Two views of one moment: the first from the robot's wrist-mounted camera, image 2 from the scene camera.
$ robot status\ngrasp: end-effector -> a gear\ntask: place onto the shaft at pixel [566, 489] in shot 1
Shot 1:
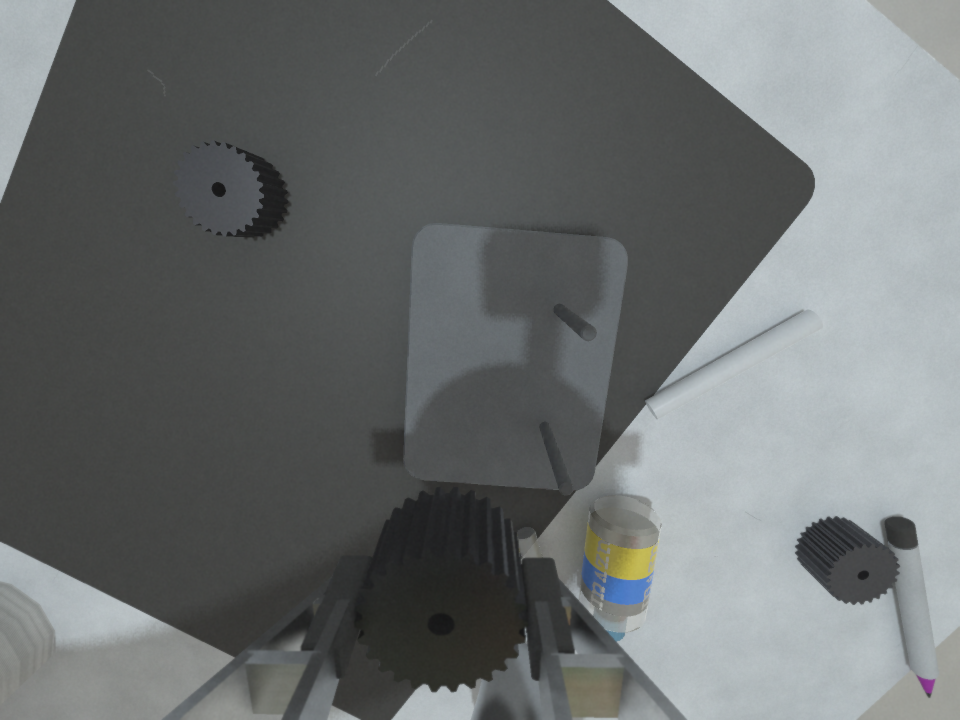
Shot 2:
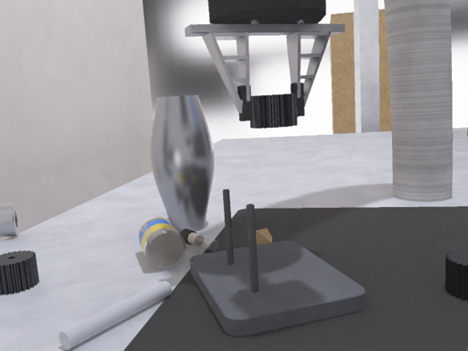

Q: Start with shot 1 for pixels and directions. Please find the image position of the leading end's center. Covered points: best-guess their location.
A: [449, 549]

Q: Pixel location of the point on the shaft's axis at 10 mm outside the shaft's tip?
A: [572, 506]

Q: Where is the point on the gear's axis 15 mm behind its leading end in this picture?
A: [444, 594]

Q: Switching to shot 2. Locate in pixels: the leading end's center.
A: [273, 126]

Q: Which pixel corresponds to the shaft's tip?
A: [225, 189]

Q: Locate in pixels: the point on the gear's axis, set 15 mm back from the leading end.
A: [272, 105]

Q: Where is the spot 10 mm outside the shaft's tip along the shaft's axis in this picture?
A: [225, 175]

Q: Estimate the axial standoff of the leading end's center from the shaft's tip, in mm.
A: 42.8

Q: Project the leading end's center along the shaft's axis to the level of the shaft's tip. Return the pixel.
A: [276, 184]

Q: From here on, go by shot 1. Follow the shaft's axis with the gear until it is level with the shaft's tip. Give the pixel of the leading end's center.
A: [458, 467]

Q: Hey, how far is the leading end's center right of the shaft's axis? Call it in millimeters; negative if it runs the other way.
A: -35.3

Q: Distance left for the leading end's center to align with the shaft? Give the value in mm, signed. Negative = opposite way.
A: -35.3

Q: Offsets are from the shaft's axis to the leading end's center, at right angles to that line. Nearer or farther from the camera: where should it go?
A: farther
